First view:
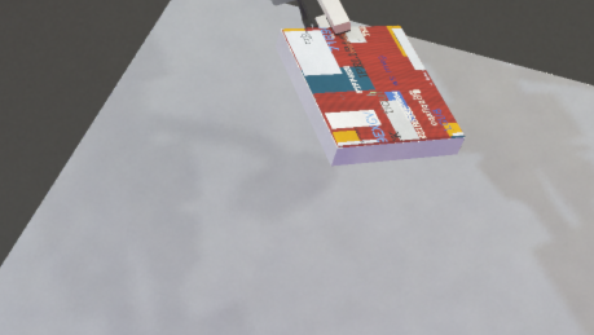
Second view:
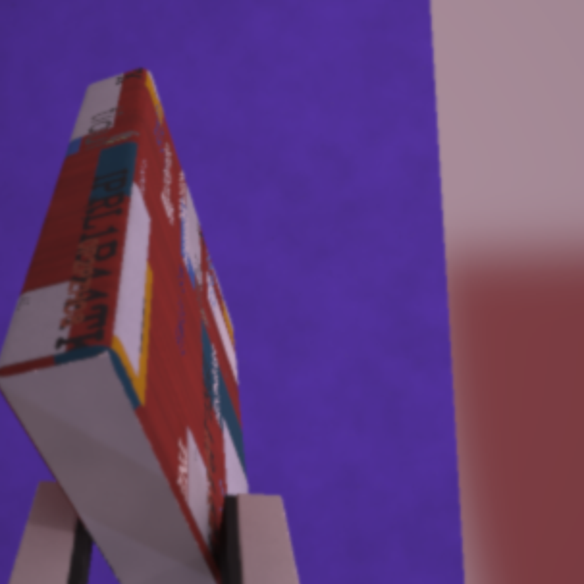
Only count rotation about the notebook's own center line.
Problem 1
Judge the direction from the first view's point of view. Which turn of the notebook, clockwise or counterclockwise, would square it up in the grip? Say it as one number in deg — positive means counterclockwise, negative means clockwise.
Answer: 20
